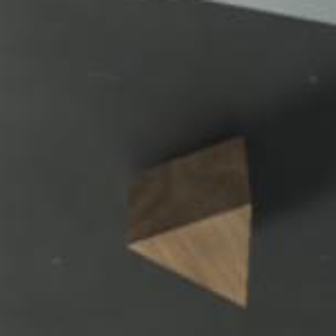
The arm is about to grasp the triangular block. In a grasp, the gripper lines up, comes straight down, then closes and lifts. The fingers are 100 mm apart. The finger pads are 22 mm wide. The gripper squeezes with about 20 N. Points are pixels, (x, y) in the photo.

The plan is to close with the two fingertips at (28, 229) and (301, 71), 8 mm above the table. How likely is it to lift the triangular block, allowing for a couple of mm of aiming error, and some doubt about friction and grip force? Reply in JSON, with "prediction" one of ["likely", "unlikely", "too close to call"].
{"prediction": "too close to call"}
